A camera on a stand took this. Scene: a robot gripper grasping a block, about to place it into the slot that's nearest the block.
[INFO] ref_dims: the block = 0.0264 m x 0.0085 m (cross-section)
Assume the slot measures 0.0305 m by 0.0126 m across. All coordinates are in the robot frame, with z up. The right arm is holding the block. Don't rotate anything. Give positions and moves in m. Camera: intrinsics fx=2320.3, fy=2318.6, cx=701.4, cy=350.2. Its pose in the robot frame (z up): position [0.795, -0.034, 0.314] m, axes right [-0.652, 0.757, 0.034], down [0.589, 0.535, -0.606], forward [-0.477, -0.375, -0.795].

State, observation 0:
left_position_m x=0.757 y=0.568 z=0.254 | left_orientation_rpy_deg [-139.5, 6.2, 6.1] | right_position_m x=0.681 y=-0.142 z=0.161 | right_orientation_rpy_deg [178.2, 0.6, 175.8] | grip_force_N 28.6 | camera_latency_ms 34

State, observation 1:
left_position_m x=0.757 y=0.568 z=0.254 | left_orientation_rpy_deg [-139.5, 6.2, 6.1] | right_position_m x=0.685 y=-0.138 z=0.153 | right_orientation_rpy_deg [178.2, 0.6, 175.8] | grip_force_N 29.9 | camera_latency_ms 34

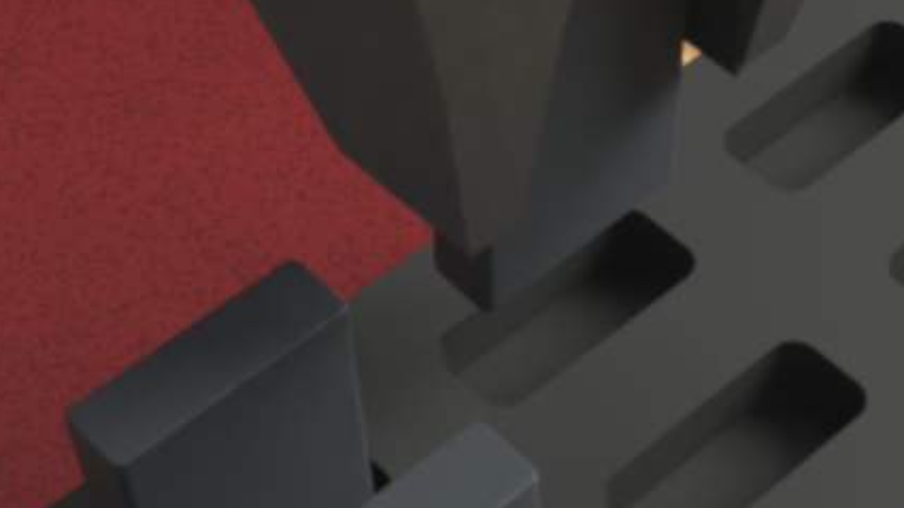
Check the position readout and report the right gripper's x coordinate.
0.685 m
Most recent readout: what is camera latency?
34 ms
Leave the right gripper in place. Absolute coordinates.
x=0.685 y=-0.138 z=0.153
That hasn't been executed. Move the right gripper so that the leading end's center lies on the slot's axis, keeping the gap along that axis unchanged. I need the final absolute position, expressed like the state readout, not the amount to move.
x=0.682 y=-0.140 z=0.153
